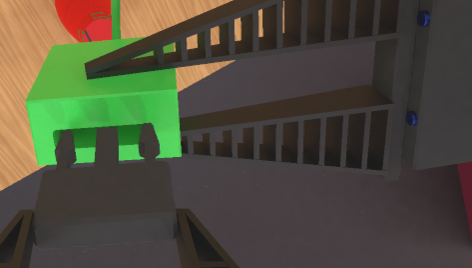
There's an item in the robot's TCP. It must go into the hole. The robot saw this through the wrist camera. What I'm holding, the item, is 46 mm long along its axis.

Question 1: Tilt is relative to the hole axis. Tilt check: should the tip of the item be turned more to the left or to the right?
right
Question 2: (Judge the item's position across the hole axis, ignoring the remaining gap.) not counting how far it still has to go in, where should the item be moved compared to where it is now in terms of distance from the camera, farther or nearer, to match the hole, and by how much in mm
farther, 3.0 mm
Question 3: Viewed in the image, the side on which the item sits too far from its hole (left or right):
Right
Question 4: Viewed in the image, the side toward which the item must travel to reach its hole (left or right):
Left
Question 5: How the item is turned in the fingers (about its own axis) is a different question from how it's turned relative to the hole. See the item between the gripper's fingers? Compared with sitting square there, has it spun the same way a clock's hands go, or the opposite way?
It has spun the opposite way to a clock's hands, by 6°.
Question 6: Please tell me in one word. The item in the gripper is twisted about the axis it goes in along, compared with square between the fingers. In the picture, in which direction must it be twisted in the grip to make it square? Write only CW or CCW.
CW
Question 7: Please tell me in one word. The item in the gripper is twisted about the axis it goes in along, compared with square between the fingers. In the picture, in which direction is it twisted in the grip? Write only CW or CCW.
CCW
